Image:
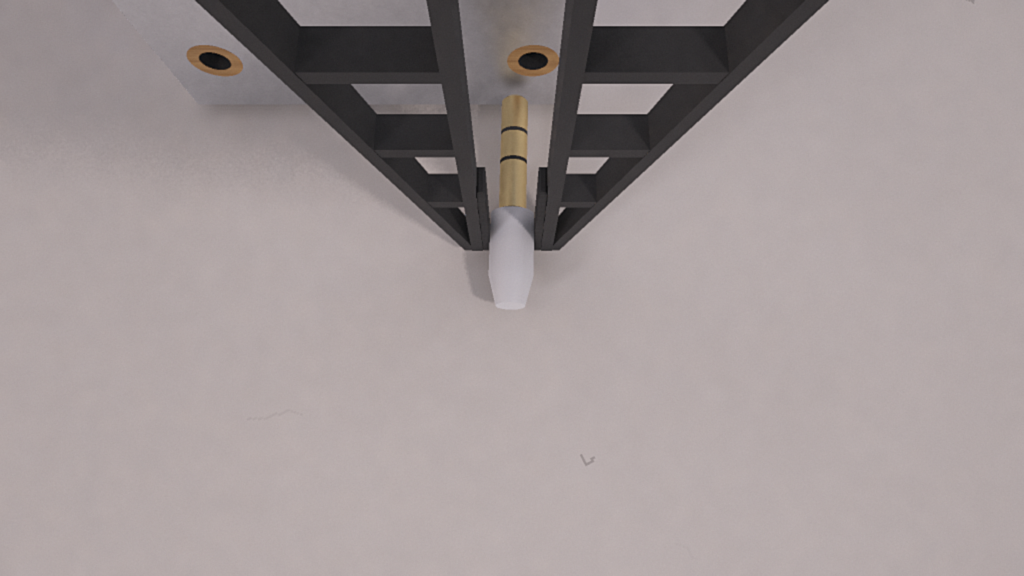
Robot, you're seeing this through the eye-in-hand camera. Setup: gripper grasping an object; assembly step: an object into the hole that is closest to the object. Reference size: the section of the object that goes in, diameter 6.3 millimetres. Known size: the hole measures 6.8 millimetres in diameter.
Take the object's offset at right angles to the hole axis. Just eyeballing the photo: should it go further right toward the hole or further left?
It should go further right.
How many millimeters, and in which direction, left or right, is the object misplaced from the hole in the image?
4.3 mm, left
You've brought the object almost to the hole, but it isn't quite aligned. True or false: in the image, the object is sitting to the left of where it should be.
True
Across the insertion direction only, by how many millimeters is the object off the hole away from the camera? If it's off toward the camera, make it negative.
+12.1 mm
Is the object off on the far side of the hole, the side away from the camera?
Yes
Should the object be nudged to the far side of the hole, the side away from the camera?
No
